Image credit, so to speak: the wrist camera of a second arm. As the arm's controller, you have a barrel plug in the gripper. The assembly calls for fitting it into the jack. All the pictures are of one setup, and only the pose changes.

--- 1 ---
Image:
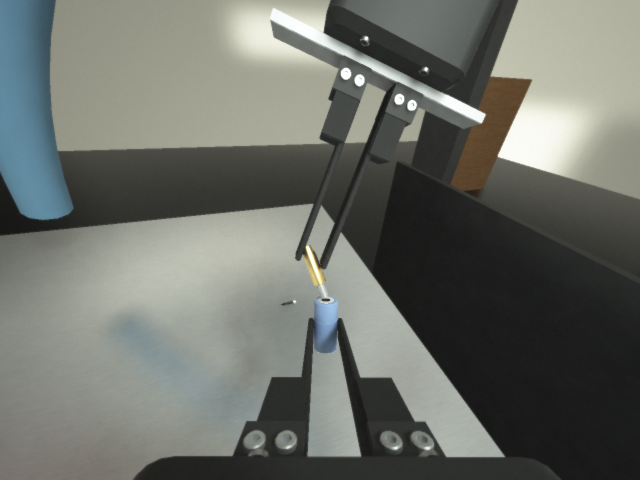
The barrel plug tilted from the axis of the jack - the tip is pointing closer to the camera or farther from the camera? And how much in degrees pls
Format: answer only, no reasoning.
closer, 3.5°
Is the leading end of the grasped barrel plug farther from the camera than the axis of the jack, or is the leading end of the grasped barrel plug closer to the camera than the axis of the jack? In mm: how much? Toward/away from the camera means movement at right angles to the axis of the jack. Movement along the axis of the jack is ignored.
closer, 2.0 mm
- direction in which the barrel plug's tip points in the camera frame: [0.35, 0.94, 0.07]

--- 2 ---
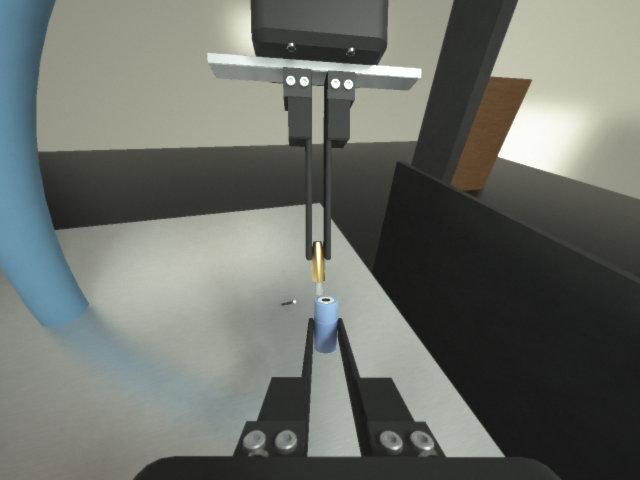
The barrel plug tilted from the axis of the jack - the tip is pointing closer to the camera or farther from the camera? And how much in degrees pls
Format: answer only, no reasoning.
closer, 0.7°
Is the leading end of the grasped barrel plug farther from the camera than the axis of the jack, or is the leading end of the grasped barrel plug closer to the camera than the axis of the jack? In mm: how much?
farther, 0.3 mm
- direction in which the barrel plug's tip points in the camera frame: [0.03, 0.99, 0.14]

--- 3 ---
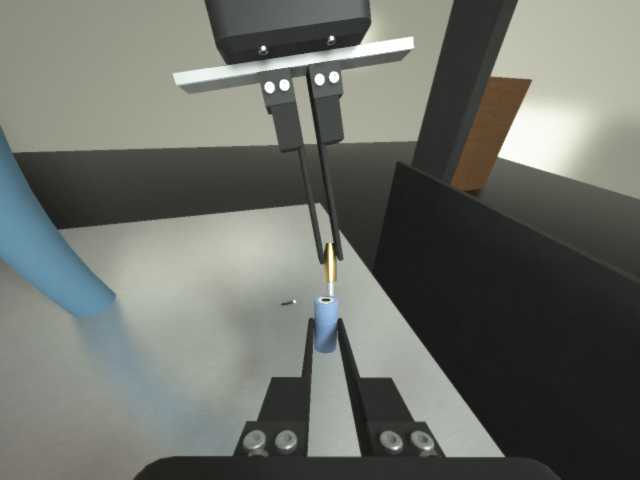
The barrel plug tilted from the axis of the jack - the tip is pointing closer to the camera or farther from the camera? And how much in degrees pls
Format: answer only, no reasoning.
closer, 9.9°
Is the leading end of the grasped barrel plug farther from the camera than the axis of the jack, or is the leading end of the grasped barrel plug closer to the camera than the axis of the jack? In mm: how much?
farther, 4.1 mm
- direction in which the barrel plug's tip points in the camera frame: [0.01, 1.00, -0.02]

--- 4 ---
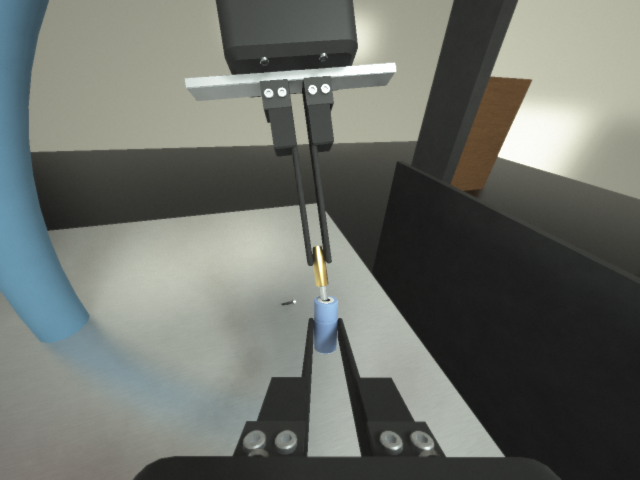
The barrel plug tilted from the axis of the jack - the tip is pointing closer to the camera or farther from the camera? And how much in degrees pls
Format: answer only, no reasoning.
closer, 3.8°
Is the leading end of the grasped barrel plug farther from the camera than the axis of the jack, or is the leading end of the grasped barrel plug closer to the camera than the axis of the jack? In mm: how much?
closer, 0.7 mm
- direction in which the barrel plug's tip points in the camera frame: [0.13, 0.99, 0.08]

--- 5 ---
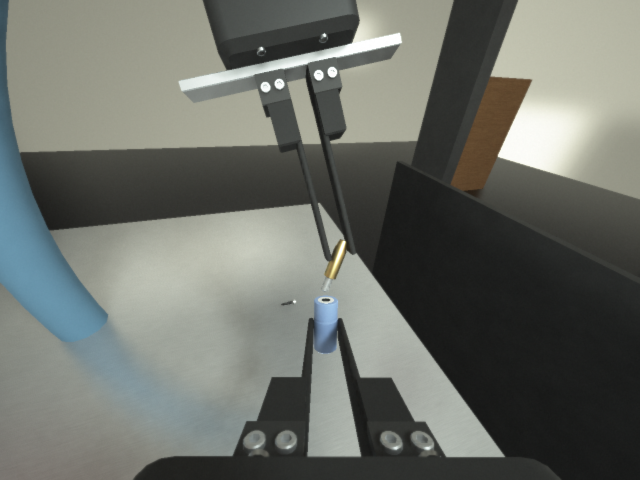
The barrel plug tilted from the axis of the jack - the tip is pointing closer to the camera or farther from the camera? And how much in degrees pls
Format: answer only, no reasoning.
closer, 2.7°
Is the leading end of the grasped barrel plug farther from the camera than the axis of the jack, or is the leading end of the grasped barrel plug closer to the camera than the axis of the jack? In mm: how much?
farther, 1.0 mm
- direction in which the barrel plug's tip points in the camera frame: [-0.36, 0.93, 0.10]

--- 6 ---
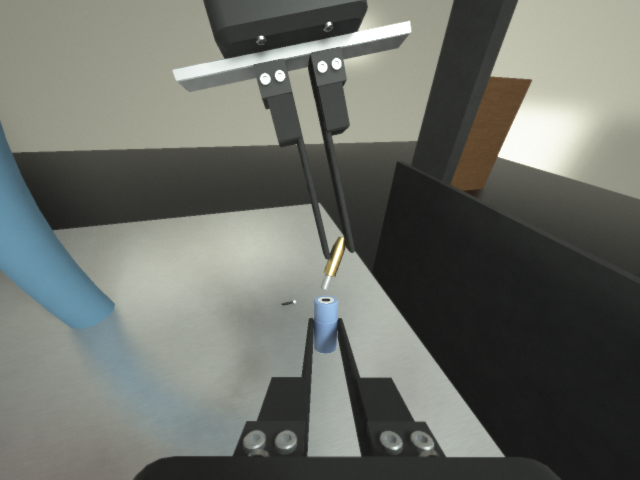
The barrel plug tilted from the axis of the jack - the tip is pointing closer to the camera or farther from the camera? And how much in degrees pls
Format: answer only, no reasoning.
closer, 9.9°
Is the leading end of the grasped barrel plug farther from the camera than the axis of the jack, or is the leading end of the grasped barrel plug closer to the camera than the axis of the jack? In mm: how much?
closer, 0.5 mm
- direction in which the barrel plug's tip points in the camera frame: [-0.34, 0.94, -0.01]

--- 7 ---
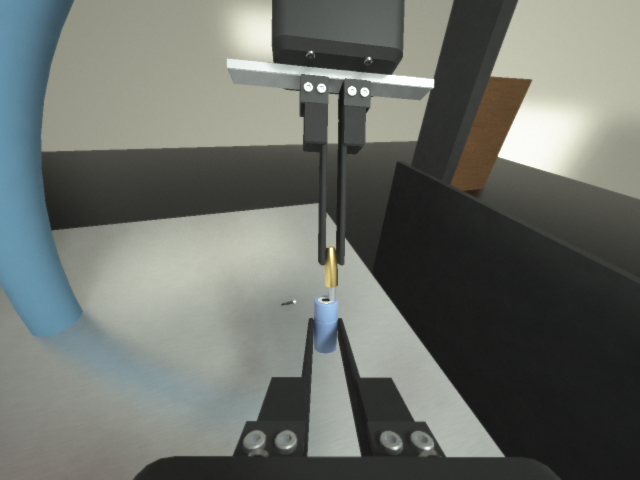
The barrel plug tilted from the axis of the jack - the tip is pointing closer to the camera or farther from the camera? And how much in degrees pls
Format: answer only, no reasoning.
farther, 4.6°
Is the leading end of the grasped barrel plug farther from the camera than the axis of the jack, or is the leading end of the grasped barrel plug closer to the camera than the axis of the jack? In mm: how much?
farther, 0.4 mm
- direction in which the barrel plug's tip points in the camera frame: [0.04, 0.97, 0.23]

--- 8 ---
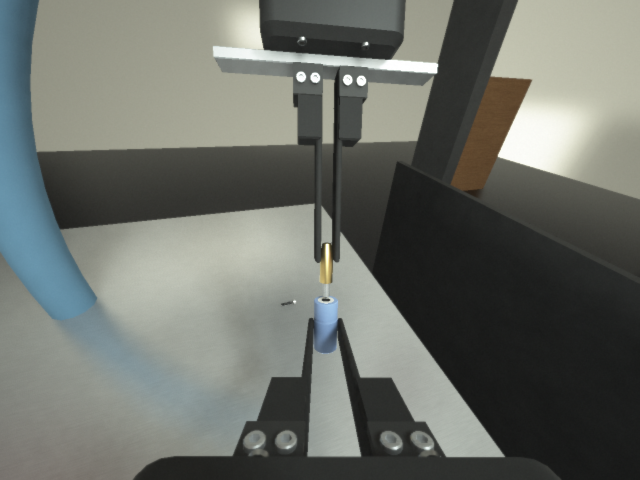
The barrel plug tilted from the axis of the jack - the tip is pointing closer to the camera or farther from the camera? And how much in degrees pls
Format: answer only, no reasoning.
0.0°
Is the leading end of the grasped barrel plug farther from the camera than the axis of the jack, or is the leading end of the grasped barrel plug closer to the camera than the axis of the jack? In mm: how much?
0.0 mm
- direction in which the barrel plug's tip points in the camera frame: [-0.01, 0.99, 0.15]
